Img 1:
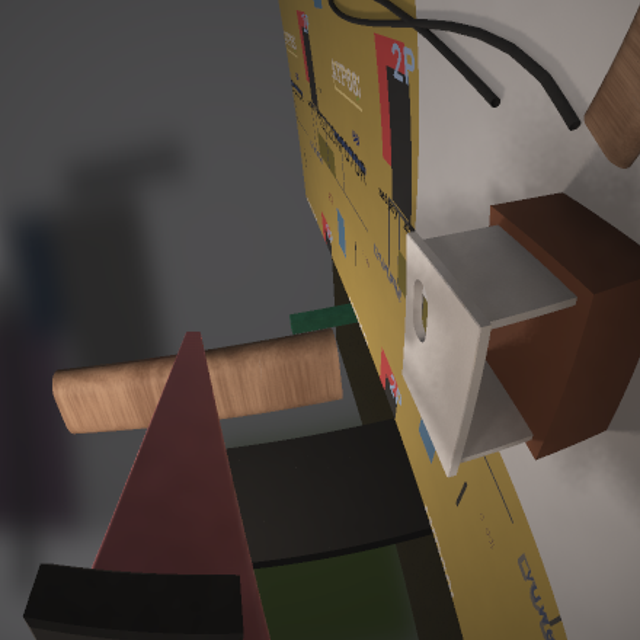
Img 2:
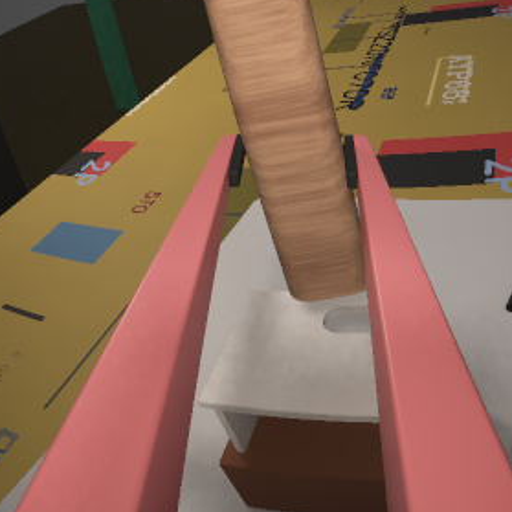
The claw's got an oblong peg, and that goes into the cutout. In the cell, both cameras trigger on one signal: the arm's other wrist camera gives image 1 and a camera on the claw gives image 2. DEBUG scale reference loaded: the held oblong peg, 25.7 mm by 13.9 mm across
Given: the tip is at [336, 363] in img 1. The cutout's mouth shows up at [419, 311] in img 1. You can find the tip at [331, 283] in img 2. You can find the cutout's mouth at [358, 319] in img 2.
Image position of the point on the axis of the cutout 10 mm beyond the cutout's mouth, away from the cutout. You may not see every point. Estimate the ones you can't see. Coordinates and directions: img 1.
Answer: [395, 316]
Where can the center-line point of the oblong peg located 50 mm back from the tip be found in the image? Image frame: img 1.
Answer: [188, 388]
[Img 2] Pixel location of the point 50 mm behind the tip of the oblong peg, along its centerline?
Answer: [292, 143]
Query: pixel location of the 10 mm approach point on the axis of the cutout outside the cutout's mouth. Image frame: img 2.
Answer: [353, 300]
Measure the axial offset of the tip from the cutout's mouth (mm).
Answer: 37 mm
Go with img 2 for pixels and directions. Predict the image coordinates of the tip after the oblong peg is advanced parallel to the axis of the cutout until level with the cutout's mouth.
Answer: [351, 358]
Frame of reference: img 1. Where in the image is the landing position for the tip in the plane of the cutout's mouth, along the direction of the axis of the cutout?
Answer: [439, 341]
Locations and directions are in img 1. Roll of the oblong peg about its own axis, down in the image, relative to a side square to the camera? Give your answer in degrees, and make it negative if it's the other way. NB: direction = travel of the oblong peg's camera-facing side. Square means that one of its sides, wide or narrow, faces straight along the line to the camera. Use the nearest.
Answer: 31
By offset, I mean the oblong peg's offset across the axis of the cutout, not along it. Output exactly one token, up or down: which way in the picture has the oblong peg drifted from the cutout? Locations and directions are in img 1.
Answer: down
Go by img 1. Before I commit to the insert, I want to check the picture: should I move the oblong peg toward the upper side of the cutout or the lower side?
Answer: Move it toward the upper side in the picture.
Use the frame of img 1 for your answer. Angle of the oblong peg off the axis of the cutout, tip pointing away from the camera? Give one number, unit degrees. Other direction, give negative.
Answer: -2
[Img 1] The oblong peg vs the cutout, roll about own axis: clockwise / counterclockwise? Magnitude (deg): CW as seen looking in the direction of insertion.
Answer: Counterclockwise, 13 degrees
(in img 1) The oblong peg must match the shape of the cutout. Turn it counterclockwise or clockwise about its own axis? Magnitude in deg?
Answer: Clockwise, 13 degrees
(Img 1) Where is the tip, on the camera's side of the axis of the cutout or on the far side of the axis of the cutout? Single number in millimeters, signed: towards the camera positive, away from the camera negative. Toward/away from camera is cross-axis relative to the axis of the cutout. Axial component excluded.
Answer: 15
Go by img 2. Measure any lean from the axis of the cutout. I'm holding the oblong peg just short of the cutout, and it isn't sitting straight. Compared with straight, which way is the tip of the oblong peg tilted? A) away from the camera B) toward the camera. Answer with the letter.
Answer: B
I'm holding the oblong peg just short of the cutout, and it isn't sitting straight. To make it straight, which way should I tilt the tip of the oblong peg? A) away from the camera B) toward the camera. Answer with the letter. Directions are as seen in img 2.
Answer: A
